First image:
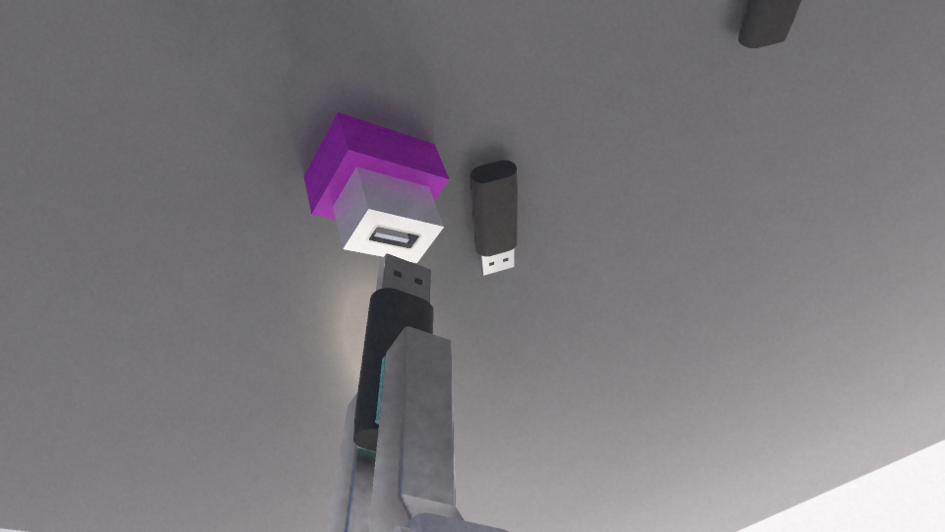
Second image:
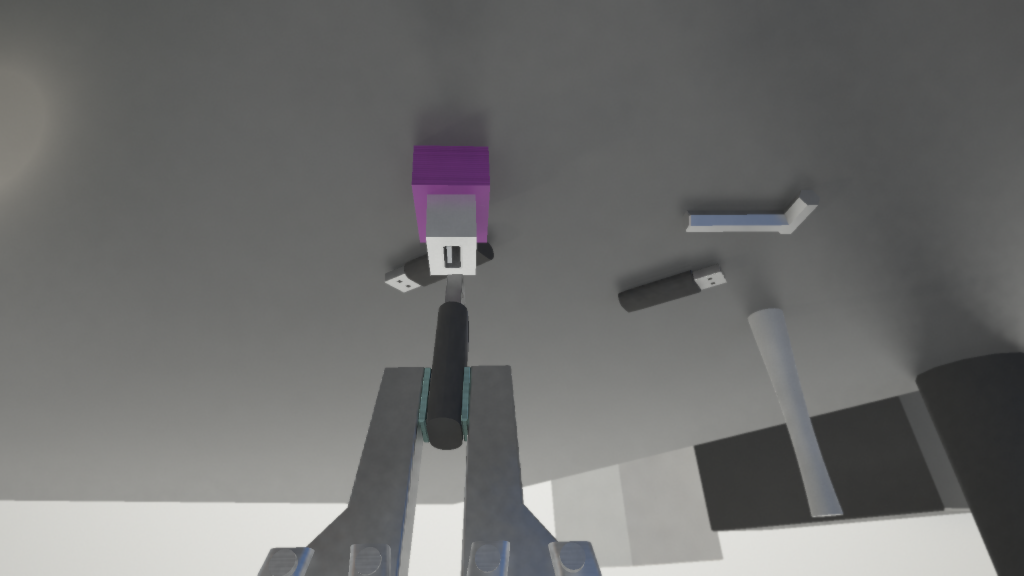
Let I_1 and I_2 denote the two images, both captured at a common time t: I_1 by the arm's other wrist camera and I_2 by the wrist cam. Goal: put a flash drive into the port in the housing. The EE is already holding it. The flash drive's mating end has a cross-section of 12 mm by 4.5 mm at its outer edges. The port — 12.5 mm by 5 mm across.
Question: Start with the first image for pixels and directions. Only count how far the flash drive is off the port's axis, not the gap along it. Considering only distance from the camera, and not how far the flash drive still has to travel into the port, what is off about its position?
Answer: It is too close to the camera
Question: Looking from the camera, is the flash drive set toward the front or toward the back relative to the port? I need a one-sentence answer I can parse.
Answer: It is set toward the front.
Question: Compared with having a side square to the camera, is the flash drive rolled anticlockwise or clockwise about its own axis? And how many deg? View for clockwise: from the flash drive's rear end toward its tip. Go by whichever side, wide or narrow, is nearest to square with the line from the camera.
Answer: 21° clockwise
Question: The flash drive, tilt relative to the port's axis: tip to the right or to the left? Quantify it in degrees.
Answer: 15° right
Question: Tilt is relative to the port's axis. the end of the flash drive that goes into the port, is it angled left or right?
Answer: right
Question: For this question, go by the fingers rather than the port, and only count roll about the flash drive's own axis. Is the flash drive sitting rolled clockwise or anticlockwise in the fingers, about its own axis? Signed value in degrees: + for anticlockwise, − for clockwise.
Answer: 0
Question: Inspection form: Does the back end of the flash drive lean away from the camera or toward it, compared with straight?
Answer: The back end leans 9° toward the camera.
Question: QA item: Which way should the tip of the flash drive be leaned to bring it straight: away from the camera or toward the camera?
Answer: The tip should be leaned 9° toward the camera.
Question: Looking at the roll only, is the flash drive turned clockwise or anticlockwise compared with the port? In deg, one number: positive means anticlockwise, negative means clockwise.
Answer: 4
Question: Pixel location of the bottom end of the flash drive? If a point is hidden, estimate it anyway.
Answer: (405, 266)
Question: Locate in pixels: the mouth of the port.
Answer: (394, 237)
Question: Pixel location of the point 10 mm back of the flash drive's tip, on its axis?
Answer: (402, 297)
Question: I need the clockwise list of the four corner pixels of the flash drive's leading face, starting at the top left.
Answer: (386, 252), (431, 269), (423, 280), (378, 264)
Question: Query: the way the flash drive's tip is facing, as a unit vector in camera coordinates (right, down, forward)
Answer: [-0.02, -0.70, 0.72]
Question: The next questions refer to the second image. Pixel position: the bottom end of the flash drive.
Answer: (456, 288)
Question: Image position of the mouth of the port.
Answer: (452, 257)
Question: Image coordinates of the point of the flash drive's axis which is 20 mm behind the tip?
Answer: (452, 341)
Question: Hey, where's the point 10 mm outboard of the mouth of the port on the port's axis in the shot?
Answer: (452, 286)
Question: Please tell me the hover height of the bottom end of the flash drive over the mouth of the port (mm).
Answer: 11.1
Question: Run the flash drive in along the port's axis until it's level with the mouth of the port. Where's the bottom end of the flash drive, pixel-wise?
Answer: (456, 256)
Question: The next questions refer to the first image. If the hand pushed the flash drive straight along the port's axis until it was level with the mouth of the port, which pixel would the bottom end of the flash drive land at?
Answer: (395, 233)
